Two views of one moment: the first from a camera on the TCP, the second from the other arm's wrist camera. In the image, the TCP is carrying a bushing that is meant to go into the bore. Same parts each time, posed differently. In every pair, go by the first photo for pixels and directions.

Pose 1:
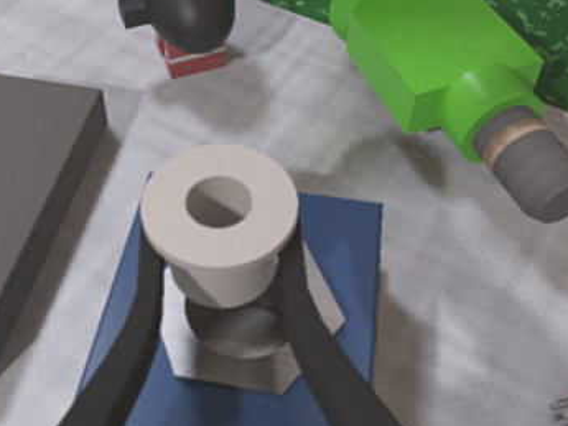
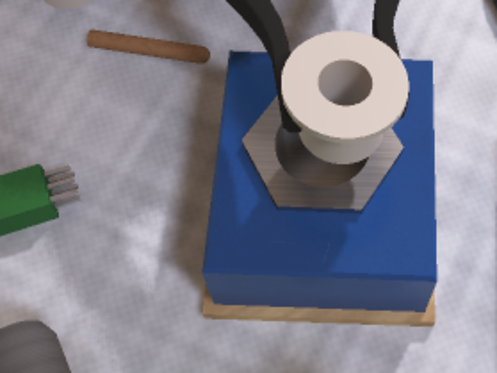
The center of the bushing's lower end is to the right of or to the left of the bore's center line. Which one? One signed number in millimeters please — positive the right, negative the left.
-4
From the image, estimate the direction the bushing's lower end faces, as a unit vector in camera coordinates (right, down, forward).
[0.06, 0.70, 0.72]

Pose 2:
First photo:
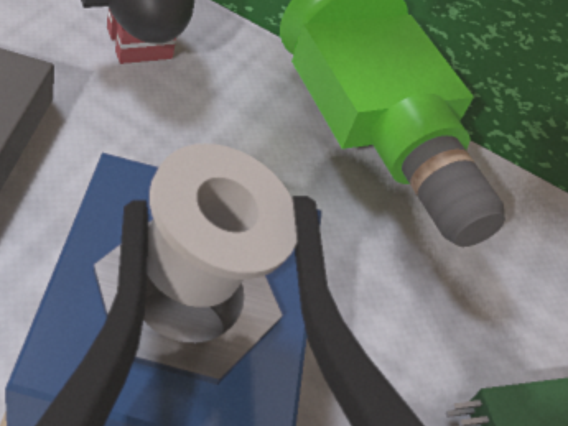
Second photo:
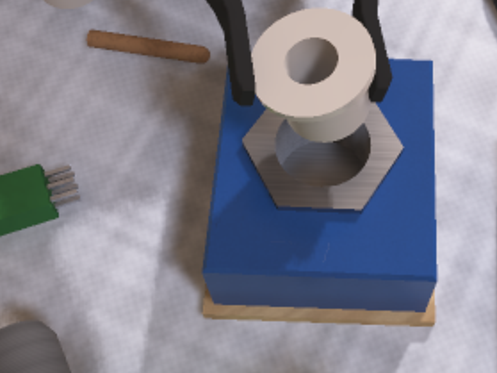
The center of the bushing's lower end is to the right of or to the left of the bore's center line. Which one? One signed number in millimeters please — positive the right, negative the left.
-1
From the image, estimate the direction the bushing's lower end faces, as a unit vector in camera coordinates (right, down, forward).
[-0.35, 0.64, 0.69]

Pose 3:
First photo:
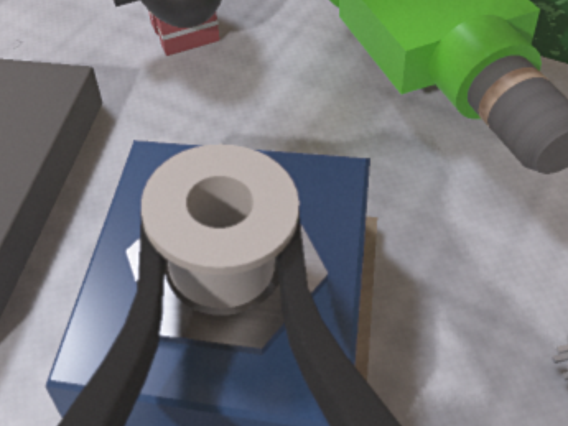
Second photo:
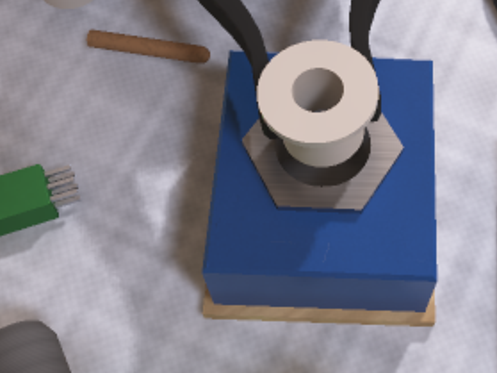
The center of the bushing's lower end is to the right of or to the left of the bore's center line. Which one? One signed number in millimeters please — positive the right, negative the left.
0
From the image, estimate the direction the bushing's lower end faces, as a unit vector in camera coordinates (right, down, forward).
[0.04, 0.70, 0.72]

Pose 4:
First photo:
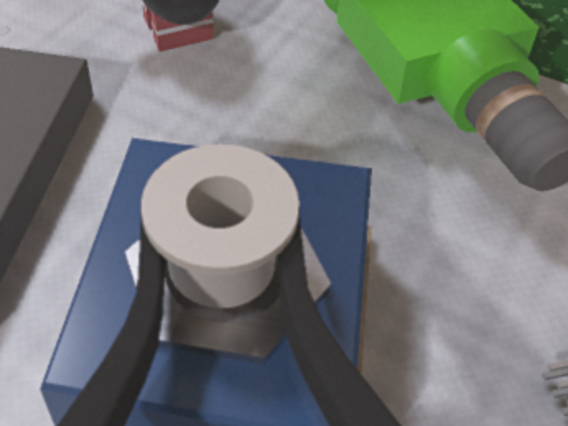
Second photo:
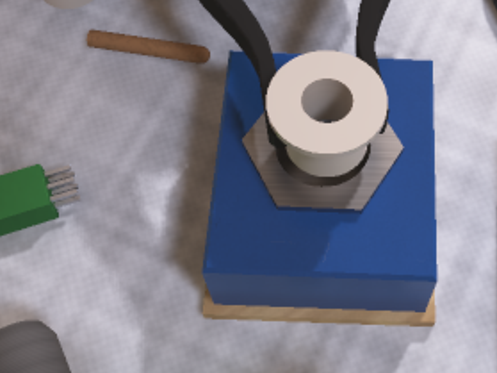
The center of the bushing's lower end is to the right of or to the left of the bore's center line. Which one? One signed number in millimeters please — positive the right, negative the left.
-1
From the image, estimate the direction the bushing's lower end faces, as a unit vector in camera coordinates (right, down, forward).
[0.04, 0.69, 0.72]

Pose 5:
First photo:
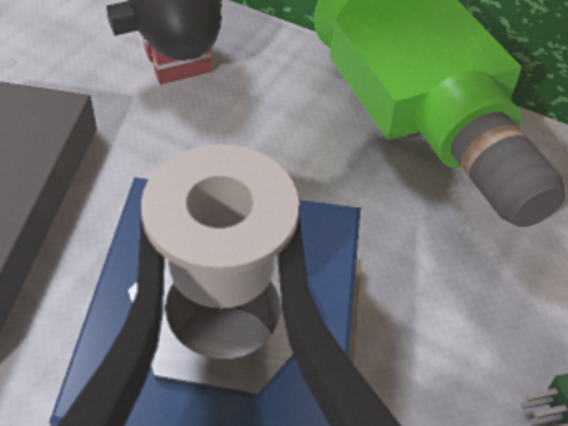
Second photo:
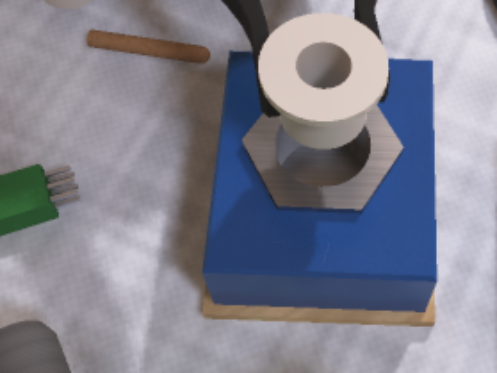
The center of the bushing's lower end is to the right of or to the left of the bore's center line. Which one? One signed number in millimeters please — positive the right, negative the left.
0
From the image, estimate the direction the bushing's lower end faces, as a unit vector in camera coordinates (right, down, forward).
[0.04, 0.70, 0.72]

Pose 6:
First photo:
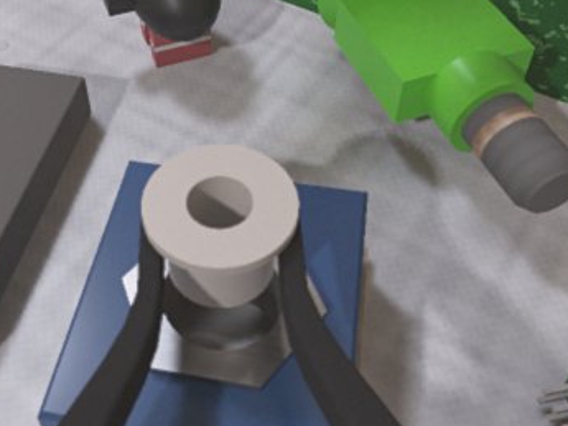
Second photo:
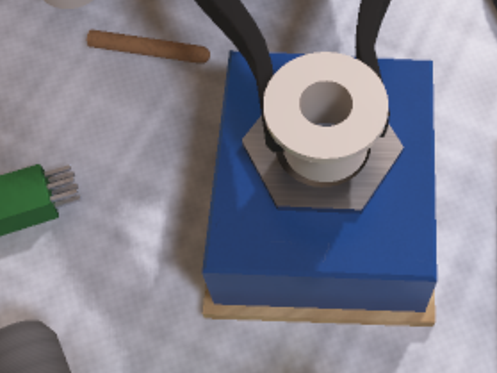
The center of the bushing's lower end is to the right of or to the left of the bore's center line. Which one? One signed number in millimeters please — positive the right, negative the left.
0
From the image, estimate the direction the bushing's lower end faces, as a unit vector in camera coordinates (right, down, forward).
[0.04, 0.69, 0.72]
